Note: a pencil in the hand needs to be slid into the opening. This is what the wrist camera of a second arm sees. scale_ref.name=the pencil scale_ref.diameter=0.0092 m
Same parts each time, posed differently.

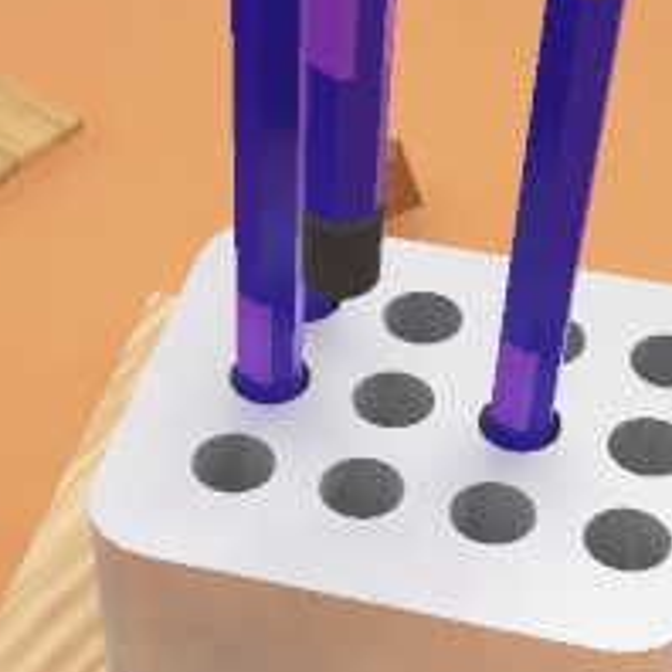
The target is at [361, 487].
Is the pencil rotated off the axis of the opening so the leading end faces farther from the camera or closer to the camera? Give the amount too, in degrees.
0°
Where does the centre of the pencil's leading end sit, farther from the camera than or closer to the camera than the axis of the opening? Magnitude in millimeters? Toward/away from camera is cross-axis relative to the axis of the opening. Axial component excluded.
3 mm farther
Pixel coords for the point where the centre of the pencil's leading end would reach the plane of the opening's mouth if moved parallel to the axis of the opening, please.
[332, 472]

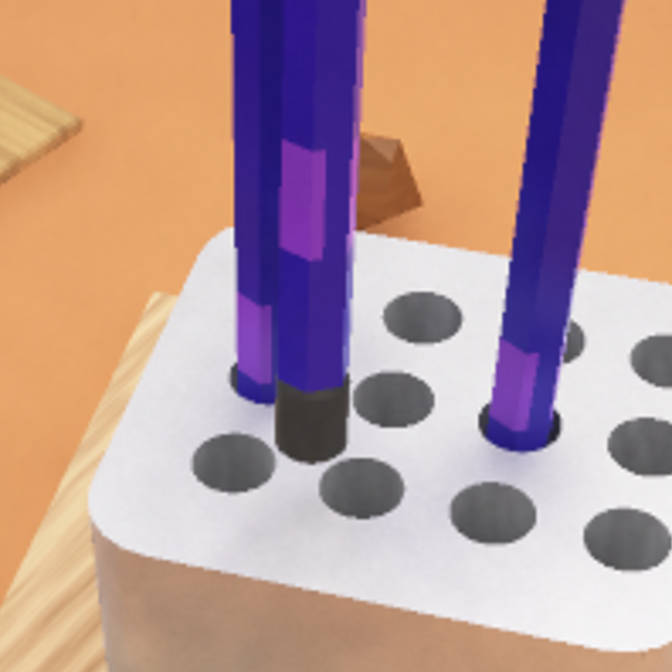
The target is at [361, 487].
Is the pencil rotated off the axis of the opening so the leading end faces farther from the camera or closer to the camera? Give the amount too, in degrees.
9° closer
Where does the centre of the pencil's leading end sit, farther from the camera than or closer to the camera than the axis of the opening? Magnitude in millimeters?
0 mm
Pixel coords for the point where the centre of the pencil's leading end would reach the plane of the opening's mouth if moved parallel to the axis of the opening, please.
[310, 485]

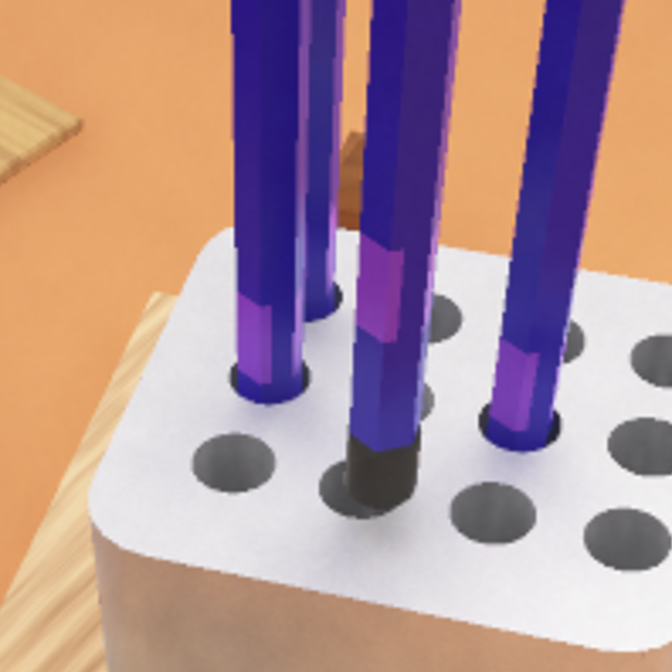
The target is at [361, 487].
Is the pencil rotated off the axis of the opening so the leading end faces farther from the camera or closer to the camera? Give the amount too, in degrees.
3° farther
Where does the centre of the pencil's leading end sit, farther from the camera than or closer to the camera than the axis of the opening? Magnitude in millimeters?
2 mm closer
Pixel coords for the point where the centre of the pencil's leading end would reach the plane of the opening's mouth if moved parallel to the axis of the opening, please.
[379, 498]

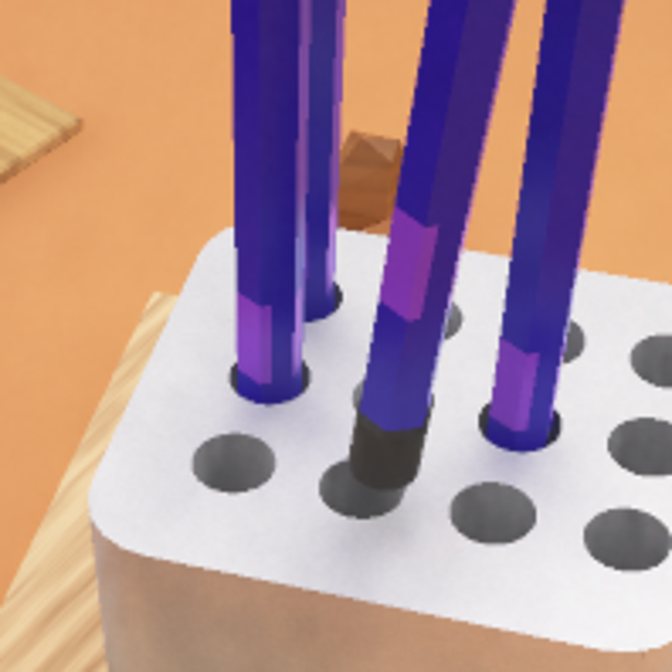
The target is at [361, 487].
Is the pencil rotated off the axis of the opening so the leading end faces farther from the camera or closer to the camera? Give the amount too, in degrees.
2° farther
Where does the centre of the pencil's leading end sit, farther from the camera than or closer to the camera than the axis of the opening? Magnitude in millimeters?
0 mm
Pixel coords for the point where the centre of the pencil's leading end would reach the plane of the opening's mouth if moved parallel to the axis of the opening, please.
[380, 490]

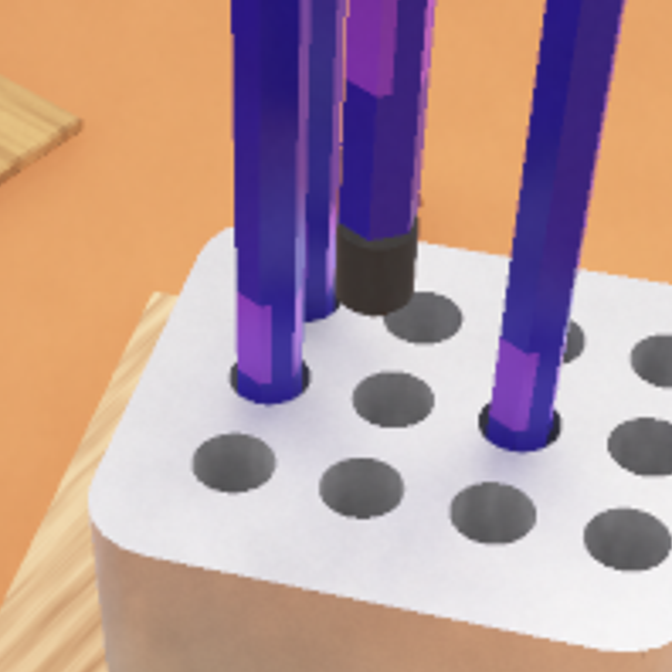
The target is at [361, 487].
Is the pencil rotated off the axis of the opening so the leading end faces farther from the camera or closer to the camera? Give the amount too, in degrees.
0°
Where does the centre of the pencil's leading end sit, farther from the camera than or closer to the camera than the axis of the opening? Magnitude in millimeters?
0 mm
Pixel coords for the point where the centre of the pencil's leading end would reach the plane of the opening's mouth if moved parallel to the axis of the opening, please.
[361, 487]

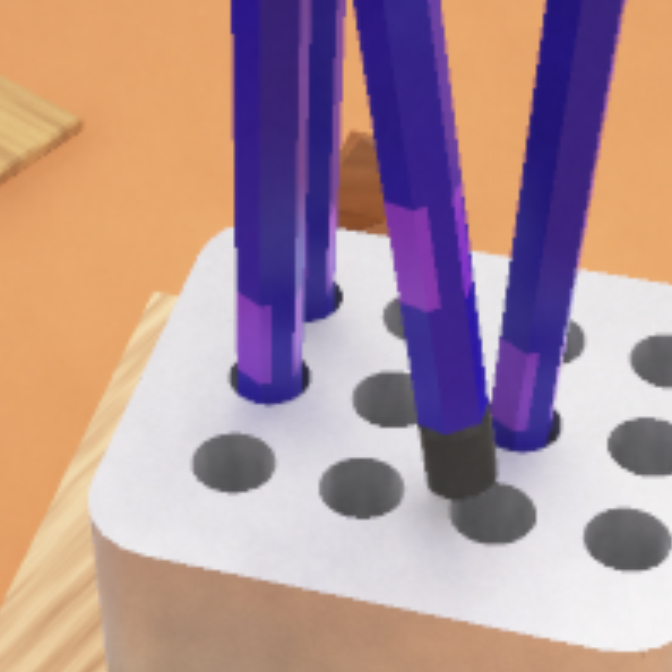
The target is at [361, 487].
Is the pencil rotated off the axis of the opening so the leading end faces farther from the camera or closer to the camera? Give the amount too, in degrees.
7° closer
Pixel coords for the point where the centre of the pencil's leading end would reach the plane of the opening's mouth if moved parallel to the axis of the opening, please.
[462, 489]

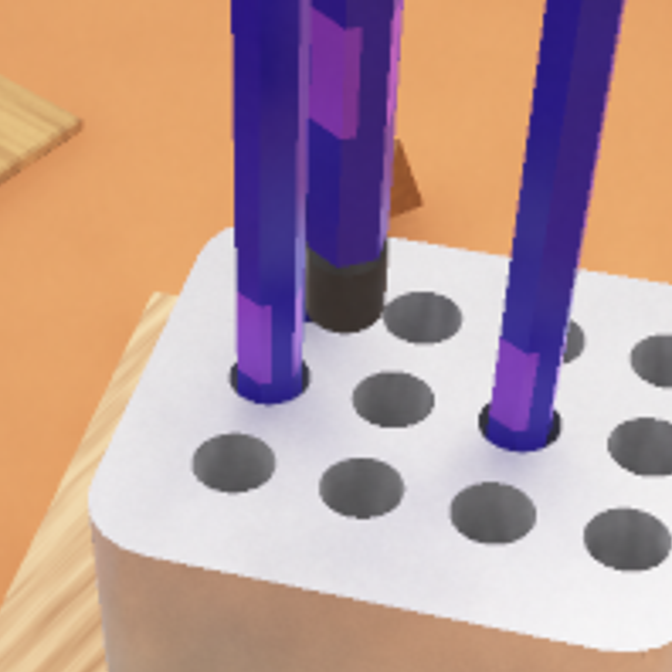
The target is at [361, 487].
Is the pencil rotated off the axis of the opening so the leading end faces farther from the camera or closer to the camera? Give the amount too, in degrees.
8° farther
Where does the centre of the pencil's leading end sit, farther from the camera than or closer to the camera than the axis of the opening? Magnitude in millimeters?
3 mm closer
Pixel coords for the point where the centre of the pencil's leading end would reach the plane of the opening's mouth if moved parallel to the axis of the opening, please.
[335, 502]

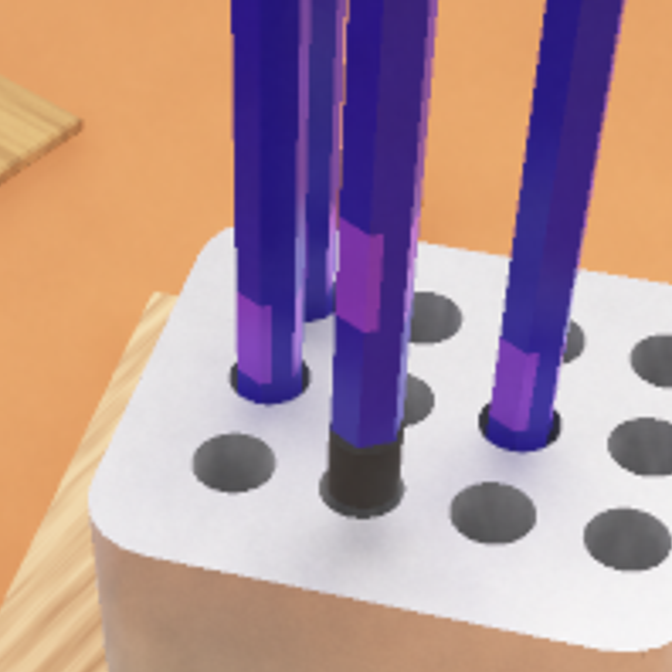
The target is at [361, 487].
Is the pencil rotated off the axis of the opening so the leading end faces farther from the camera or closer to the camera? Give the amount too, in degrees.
0°
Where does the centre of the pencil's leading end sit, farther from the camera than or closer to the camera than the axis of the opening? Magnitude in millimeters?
5 mm closer
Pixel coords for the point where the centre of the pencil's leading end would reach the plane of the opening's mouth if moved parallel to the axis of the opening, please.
[361, 513]
